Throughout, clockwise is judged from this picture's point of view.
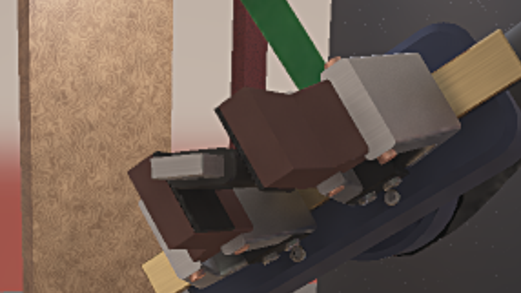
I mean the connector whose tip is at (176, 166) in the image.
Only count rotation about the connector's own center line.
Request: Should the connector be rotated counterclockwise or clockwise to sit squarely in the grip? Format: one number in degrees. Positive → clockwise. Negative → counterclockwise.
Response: -28
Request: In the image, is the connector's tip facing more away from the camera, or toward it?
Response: toward
